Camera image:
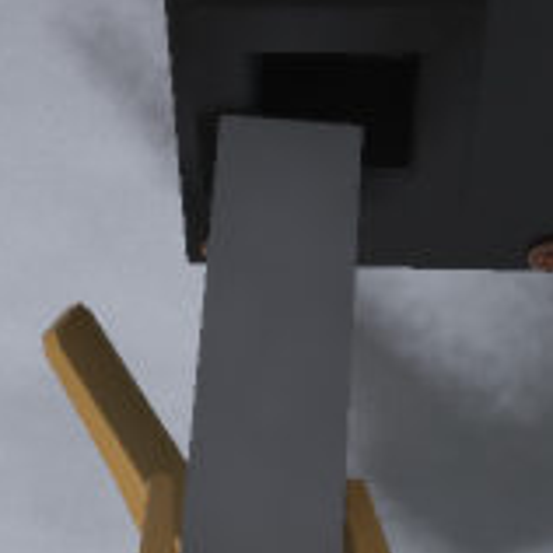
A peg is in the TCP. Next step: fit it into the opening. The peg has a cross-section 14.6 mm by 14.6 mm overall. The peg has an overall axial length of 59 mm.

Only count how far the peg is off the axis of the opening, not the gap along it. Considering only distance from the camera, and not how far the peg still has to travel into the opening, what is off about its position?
It is too far from the camera
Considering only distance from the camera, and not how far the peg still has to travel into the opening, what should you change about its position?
Move it closer to the camera
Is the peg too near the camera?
No
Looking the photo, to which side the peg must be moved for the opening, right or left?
Right
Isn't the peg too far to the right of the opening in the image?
No
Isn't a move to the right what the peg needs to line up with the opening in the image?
Yes
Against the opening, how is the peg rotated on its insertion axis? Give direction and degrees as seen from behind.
Clockwise 5°
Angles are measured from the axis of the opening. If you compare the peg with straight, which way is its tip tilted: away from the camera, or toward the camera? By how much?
Toward the camera, 2 degrees
